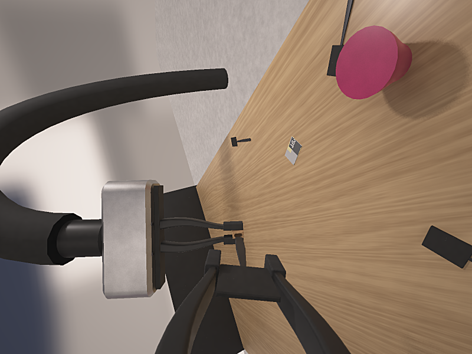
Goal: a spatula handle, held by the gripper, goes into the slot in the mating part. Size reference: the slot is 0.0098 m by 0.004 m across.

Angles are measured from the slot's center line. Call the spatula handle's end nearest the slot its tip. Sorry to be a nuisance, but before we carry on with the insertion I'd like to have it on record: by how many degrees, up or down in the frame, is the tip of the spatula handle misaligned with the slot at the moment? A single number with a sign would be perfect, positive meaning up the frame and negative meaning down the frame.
-3°

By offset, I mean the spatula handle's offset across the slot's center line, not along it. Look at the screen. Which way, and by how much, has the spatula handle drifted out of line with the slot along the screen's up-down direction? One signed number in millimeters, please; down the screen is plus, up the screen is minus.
-2.1 mm

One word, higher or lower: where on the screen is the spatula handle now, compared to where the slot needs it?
higher

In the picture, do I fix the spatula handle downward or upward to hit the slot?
Fix it downward in the picture.
